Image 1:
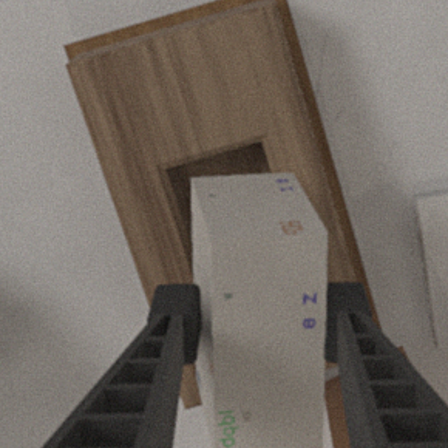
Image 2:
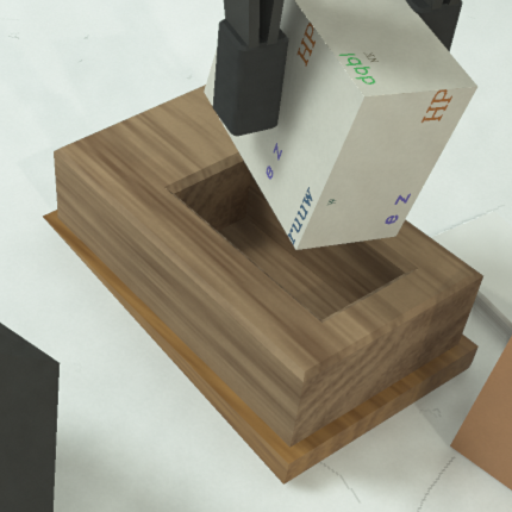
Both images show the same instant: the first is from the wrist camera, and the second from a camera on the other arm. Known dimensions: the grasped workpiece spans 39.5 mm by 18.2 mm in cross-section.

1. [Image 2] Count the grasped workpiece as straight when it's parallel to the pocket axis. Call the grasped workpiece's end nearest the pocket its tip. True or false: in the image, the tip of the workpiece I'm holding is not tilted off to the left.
False
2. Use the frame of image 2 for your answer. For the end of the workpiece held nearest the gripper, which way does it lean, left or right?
right
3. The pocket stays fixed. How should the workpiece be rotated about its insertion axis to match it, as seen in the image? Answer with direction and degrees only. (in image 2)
counterclockwise 16 degrees
